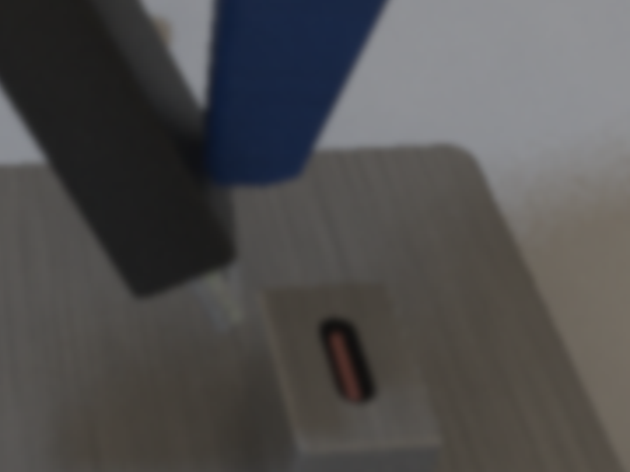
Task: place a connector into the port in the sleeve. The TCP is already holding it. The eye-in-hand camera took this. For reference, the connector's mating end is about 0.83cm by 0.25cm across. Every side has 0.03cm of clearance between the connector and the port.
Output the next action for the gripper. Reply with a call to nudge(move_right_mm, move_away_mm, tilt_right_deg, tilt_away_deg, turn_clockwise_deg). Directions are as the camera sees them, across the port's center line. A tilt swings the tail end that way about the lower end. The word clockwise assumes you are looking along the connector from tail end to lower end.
nudge(9.6, 3.4, 31, -2, -6)
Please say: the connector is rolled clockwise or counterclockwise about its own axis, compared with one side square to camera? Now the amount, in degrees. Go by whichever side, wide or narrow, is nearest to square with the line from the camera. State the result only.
16° clockwise
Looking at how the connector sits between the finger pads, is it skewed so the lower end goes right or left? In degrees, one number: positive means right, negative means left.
30
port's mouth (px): (346, 359)
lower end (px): (227, 298)
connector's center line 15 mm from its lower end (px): (135, 144)
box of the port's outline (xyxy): [317, 317, 376, 403]
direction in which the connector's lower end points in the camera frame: [0.48, 0.76, 0.44]
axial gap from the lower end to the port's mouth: 8 mm
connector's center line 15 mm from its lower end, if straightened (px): (247, 144)
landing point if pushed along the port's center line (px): (218, 367)
